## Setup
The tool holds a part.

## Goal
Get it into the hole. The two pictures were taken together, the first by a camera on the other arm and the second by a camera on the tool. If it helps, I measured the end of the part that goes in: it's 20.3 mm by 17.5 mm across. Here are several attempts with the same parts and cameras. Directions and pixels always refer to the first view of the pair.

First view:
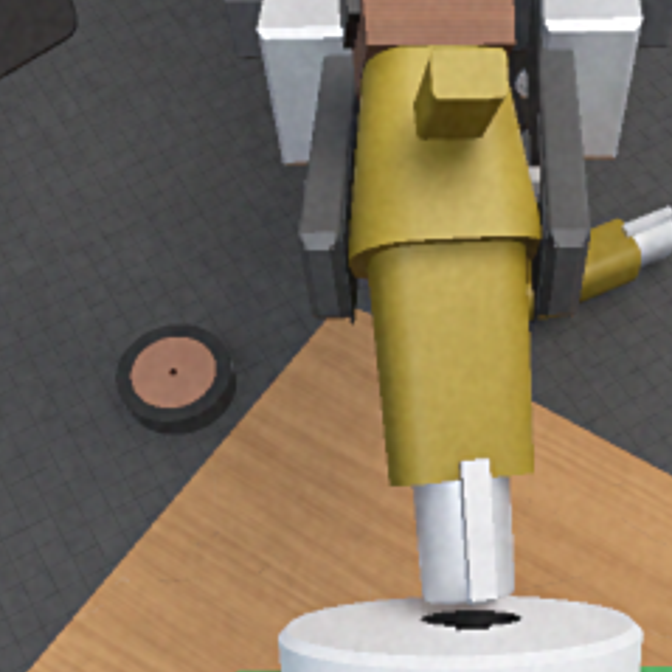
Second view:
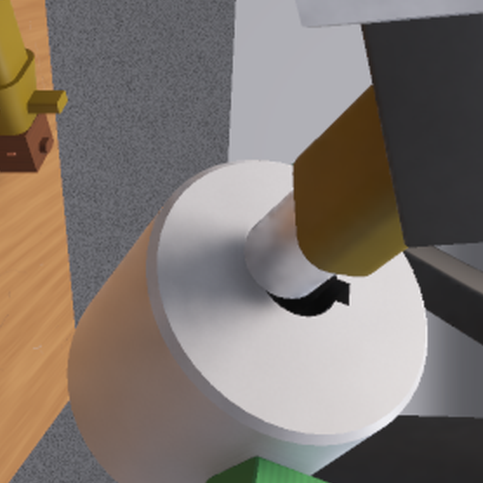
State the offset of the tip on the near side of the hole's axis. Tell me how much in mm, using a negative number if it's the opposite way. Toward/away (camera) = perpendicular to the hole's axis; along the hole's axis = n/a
-6

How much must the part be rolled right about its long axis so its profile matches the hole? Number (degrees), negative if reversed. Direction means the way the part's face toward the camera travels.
-13

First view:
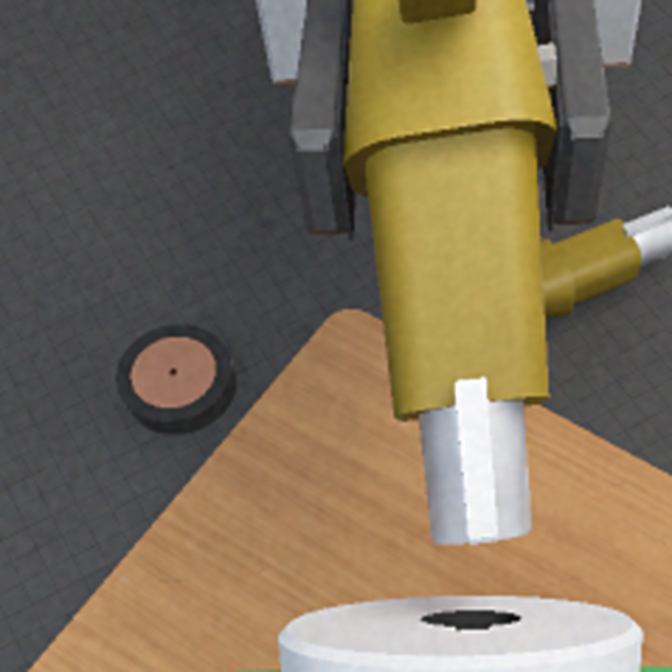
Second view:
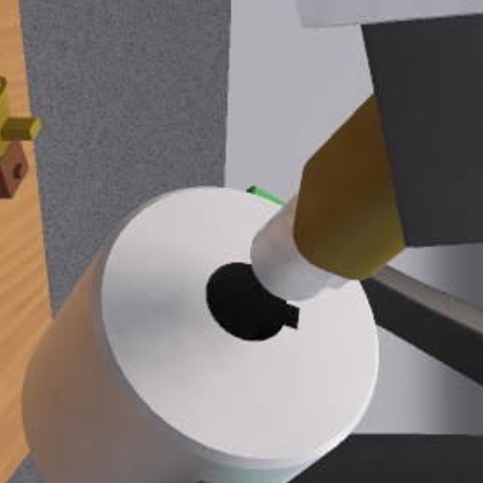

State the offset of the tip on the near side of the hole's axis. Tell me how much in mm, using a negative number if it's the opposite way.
2

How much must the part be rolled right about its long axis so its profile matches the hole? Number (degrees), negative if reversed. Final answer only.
0

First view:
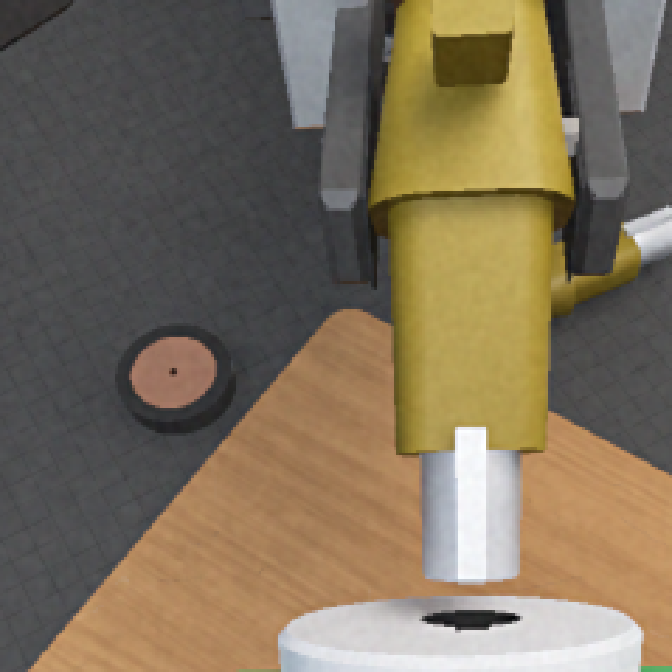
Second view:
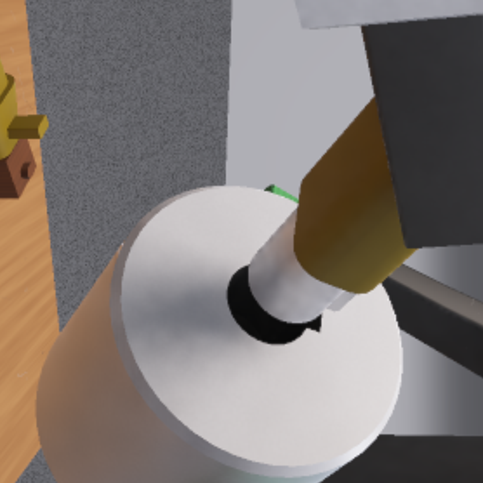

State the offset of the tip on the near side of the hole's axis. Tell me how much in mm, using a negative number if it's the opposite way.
0

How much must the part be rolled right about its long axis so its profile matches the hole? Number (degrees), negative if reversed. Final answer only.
0

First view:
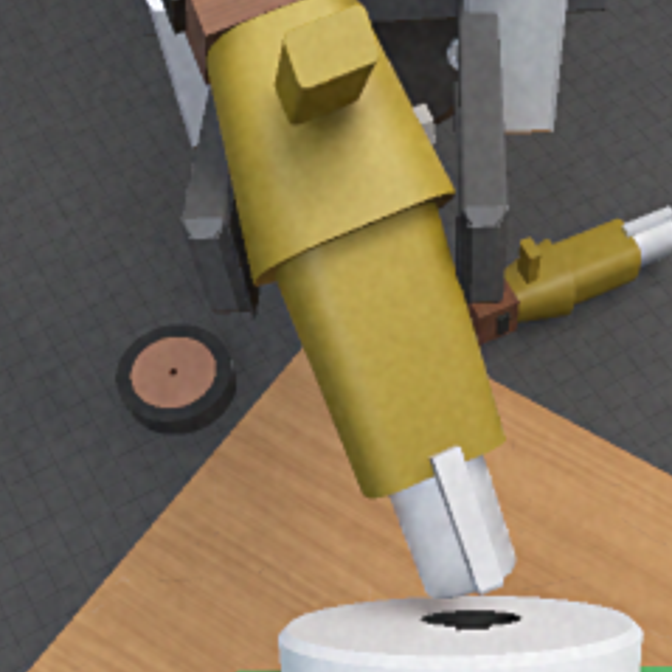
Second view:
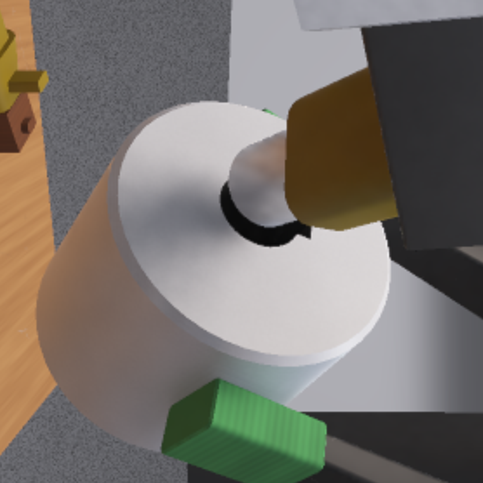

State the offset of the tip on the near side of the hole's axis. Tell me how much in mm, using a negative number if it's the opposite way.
-3

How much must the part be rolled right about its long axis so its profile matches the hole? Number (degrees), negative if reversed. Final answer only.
-17
